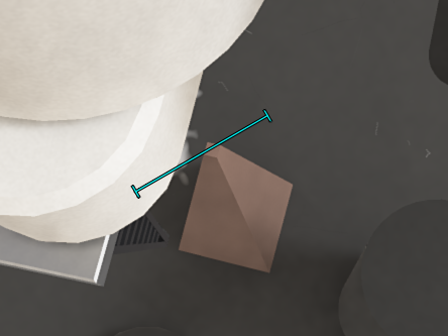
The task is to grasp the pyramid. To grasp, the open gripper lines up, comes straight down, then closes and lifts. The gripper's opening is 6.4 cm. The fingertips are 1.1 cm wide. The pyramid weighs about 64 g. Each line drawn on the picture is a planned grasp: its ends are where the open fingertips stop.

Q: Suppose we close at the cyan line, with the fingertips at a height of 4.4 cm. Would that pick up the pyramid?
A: No.
